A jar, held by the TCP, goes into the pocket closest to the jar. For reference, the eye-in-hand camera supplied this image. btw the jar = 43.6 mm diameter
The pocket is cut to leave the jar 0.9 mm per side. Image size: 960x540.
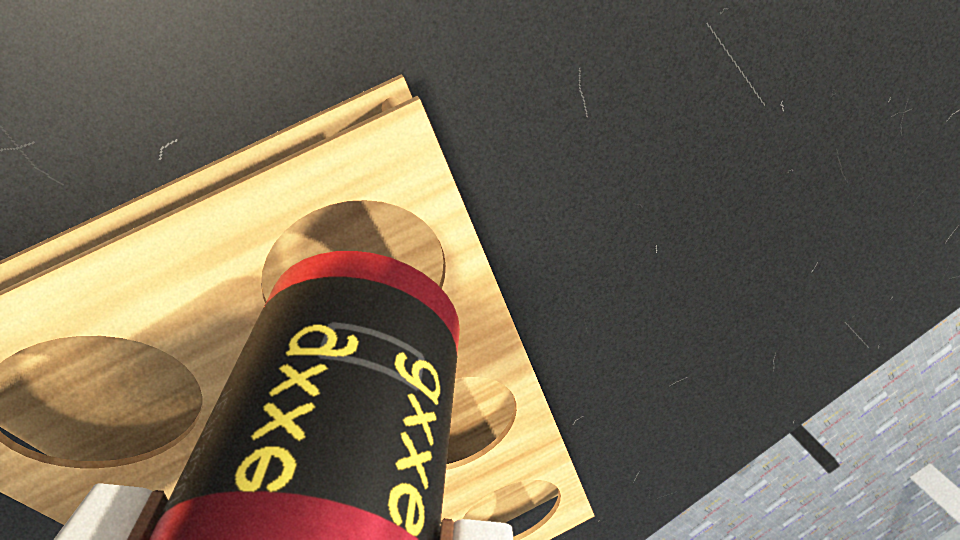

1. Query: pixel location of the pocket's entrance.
(358, 281)

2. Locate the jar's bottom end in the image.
(367, 318)

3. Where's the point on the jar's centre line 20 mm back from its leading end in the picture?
(347, 387)

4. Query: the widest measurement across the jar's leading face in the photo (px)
172

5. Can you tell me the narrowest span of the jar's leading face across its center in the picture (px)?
116

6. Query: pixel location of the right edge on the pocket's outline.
(445, 259)

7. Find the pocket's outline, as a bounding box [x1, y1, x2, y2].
[261, 200, 445, 349]

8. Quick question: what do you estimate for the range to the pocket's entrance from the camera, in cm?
14.1 cm

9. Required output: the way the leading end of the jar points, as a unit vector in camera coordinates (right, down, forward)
[0.05, -0.65, 0.76]

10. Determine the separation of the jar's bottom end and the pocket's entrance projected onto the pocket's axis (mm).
13.3

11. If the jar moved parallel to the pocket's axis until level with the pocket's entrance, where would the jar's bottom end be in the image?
(359, 285)

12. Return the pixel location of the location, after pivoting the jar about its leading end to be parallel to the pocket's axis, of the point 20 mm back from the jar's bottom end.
(382, 378)

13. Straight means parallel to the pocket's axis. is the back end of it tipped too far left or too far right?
left

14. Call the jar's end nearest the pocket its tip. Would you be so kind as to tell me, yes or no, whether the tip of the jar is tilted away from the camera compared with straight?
No

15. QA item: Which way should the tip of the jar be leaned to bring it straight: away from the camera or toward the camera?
The tip should be leaned 4° away from the camera.

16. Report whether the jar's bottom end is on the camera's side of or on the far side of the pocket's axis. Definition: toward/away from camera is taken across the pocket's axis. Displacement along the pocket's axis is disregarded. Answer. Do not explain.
Far side
